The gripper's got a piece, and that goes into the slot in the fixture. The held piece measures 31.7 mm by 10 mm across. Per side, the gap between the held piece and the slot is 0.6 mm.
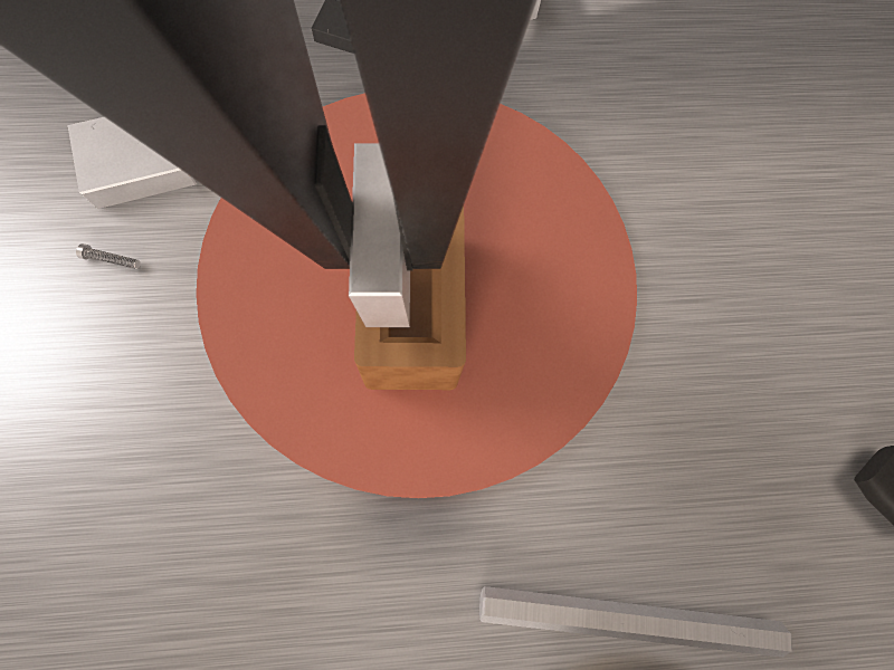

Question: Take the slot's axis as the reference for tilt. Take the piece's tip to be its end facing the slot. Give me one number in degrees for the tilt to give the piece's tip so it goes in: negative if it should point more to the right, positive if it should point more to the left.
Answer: +3°
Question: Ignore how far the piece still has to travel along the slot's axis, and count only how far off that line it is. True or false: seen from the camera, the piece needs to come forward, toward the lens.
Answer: False
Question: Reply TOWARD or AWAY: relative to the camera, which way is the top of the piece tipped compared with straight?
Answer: TOWARD
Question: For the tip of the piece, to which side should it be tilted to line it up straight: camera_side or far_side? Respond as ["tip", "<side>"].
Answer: ["tip", "camera_side"]
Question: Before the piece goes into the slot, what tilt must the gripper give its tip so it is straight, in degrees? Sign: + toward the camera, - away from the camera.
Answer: +4°
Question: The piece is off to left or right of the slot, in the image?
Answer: Left
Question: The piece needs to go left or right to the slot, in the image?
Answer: Right
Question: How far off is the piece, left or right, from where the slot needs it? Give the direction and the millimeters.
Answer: 5.3 mm left
